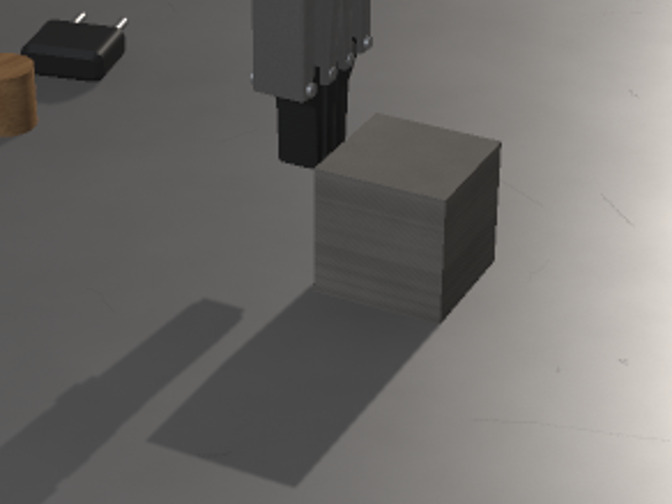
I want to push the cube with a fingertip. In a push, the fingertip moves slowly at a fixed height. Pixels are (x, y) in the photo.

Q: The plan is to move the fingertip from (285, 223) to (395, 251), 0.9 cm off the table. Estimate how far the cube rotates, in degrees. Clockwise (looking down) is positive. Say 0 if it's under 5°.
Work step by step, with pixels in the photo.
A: In the photo, it goes mostly right.
The center of mass is at (407, 216). Projected to the push's height, it's at (406, 253).
The push's line passes through the center of mass.
Pushing right, through the center of mass, slides it with almost no turn.
Answer: 0
